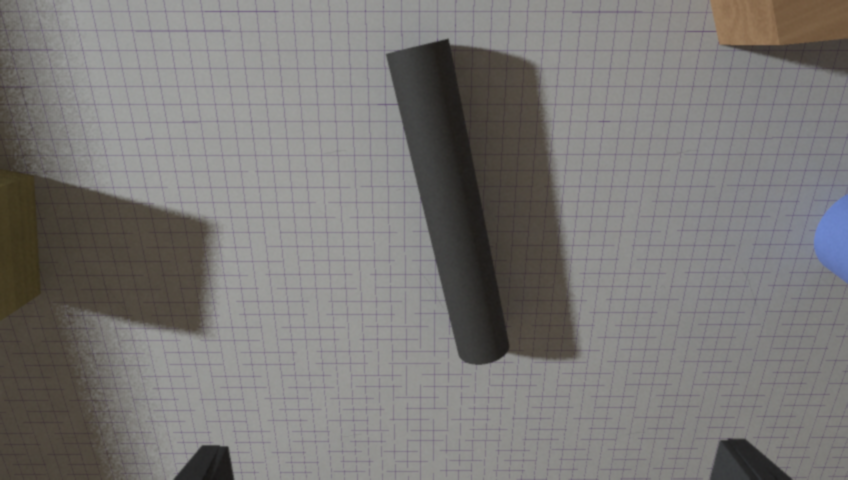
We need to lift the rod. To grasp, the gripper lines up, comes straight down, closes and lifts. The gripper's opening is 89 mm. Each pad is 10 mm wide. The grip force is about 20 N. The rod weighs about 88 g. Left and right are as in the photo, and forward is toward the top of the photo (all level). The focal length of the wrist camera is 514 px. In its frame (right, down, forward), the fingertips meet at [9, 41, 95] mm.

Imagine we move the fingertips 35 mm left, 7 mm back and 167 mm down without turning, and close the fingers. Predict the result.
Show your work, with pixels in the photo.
Open fingertips: [276, 214] and [457, 213]
Their height above the table: 11 mm
Way in: a finger hits the rod at [460, 233].
Answer: A finger hits the rod on the way in.

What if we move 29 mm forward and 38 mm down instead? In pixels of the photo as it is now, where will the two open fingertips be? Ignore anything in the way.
[270, 245] and [651, 242]

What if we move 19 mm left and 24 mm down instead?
[186, 385] and [575, 381]

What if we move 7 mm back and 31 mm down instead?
[278, 390] and [640, 386]
